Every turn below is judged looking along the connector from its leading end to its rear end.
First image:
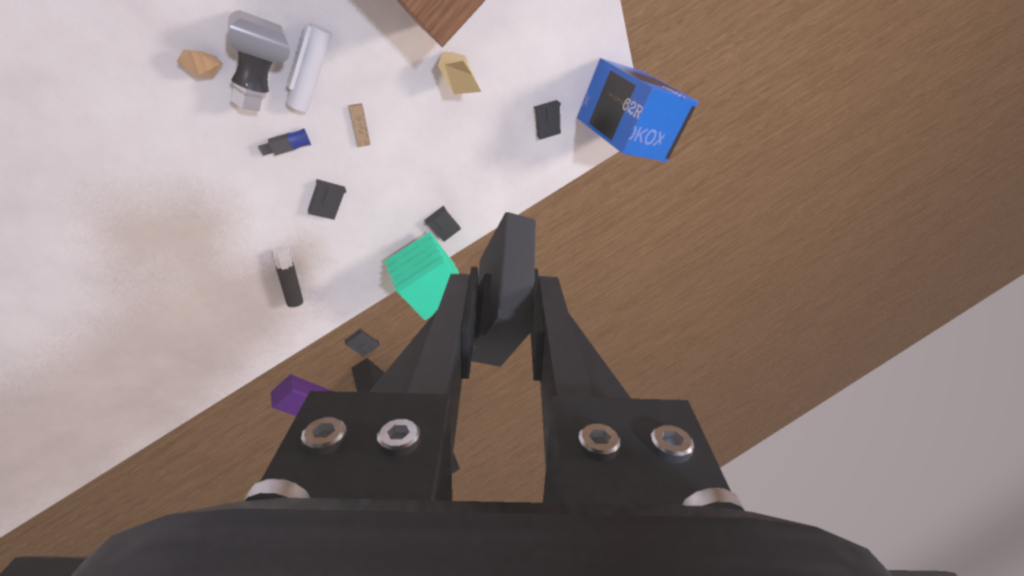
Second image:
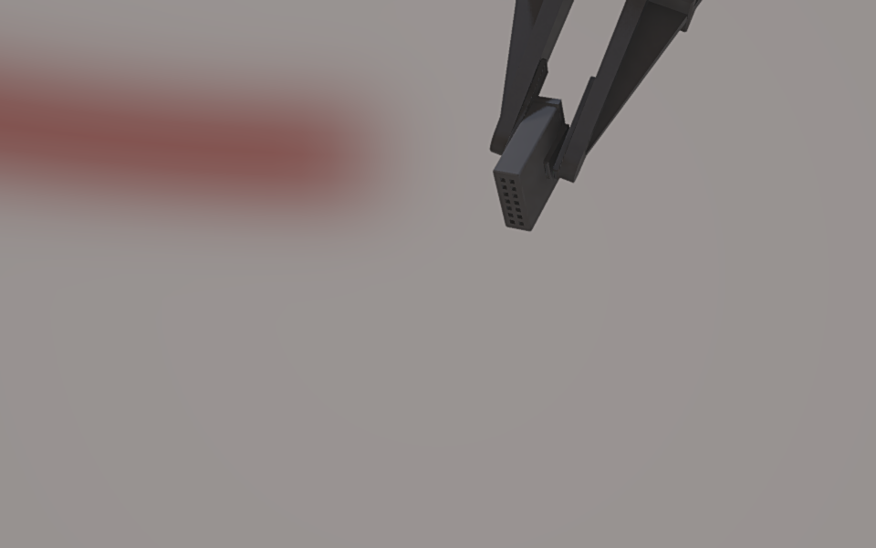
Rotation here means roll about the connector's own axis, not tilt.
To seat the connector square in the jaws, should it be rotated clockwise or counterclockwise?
Clockwise
